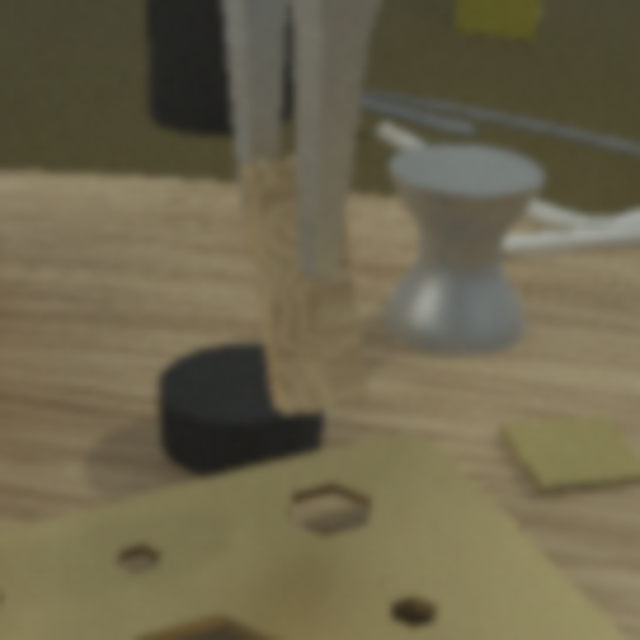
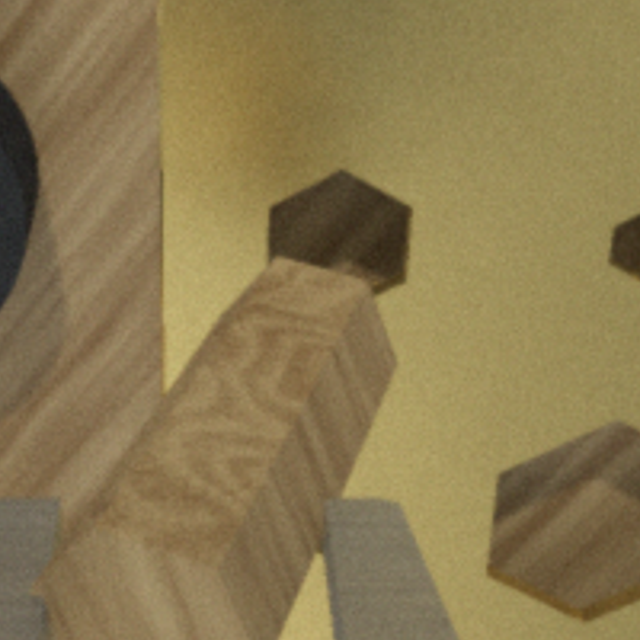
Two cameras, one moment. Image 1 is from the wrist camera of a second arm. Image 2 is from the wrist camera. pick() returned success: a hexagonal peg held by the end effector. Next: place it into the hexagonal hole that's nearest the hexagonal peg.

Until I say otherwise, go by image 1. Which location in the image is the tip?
[320, 401]
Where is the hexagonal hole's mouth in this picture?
[329, 508]
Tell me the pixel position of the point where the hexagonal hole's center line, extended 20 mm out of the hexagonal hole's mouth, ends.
[331, 430]
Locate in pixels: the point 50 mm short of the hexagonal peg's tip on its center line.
[289, 165]
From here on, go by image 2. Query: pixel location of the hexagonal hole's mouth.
[338, 245]
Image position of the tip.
[308, 338]
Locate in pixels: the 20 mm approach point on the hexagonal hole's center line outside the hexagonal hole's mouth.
[354, 320]
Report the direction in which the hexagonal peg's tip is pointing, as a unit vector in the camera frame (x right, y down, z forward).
[0.33, -0.44, 0.84]
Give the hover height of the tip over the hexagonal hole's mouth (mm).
24 mm
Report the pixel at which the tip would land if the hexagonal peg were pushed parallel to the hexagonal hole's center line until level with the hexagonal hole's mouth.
[294, 245]
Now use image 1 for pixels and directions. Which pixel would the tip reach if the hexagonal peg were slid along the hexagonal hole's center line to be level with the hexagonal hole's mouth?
[318, 495]
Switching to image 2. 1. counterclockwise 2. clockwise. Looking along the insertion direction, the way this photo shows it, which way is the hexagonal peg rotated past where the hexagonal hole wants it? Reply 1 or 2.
1
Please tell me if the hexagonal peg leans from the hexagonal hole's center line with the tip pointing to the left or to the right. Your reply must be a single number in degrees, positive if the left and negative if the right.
-19.0
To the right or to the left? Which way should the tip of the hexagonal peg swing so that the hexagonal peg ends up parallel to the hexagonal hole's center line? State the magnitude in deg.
left, 19.0°
